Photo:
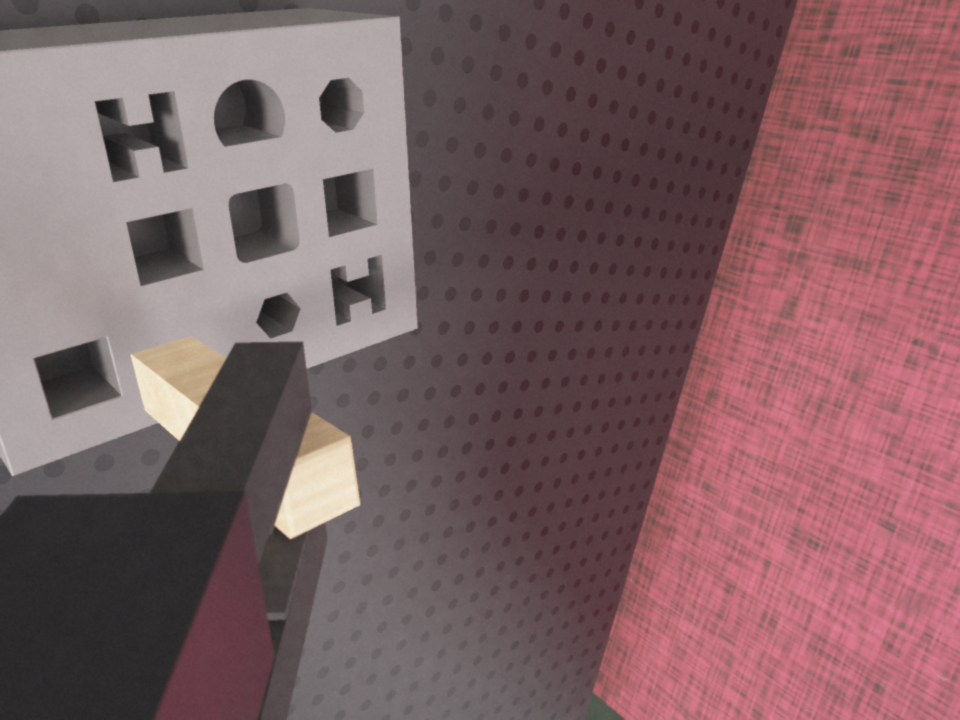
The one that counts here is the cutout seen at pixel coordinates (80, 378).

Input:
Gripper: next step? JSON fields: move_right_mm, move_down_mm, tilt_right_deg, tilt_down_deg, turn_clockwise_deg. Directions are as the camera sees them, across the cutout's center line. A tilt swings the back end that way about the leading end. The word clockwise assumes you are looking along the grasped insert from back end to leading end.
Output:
{"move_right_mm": -14.3, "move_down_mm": 2.3, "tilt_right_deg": 0, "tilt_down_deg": 4, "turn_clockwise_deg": 0}
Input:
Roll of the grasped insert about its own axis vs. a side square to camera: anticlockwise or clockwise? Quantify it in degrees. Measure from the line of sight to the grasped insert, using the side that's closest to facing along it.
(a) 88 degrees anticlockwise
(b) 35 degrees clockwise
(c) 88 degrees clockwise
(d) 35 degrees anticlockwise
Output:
b
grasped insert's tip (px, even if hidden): (167, 372)
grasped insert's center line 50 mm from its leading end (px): (274, 452)
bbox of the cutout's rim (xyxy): [34, 337, 121, 419]
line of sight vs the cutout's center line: 27 degrees
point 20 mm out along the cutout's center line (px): (111, 412)
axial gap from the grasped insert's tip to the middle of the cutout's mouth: 14 mm
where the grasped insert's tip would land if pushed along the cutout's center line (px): (142, 350)
